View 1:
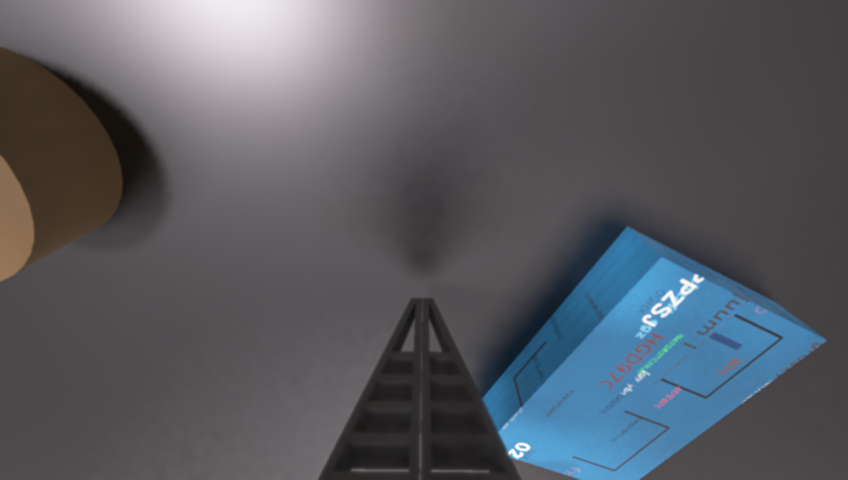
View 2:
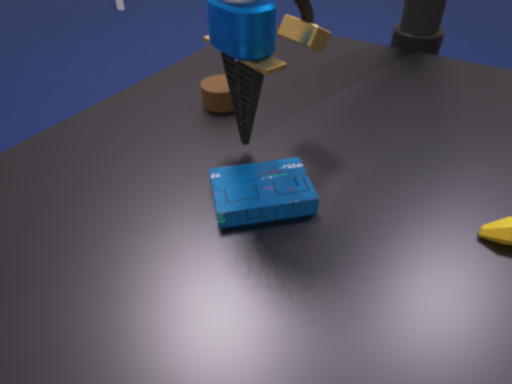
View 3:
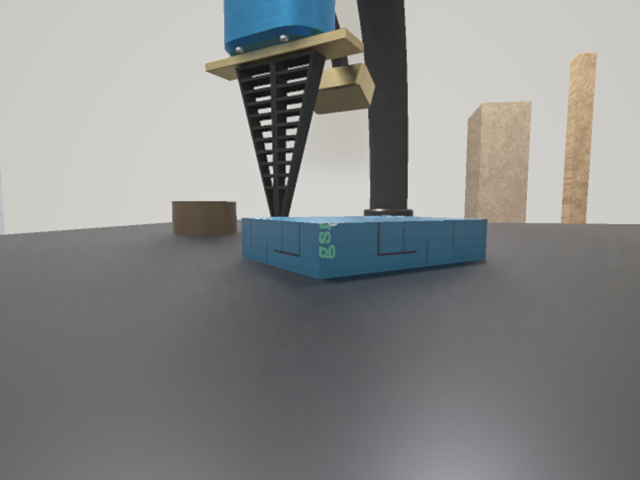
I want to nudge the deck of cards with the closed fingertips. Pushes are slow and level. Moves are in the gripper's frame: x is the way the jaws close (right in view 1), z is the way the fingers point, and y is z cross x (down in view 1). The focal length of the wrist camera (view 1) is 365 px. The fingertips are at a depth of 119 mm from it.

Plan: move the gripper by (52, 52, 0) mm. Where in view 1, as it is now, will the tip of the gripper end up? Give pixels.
(553, 411)

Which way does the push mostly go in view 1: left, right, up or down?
right

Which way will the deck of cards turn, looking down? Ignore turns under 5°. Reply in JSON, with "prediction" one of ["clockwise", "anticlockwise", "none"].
{"prediction": "anticlockwise"}

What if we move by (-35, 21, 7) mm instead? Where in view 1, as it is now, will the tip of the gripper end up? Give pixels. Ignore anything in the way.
(325, 337)

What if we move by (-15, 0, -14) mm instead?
(370, 335)

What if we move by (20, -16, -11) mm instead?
(494, 284)

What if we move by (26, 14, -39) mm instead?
(525, 446)

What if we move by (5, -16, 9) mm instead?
(436, 250)
